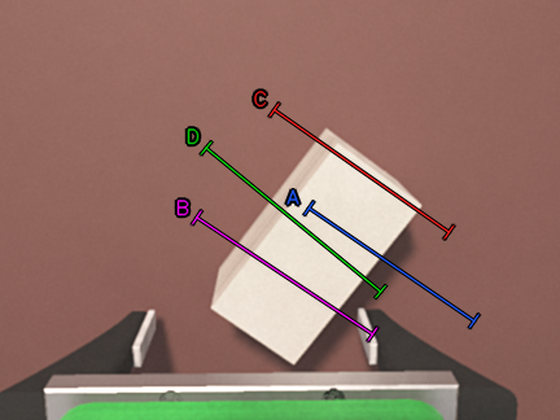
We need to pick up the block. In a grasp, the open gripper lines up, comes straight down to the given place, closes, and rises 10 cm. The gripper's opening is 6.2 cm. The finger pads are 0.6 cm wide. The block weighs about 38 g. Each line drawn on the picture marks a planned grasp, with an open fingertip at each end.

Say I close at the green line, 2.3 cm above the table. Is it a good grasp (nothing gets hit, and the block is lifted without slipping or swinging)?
Yes.
